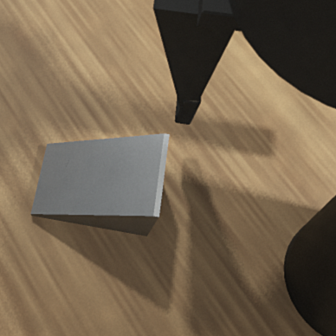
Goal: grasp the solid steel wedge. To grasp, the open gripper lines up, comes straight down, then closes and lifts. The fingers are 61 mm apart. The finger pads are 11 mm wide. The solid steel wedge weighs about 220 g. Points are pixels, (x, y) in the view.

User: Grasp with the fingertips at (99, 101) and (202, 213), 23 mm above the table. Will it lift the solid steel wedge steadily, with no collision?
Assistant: No
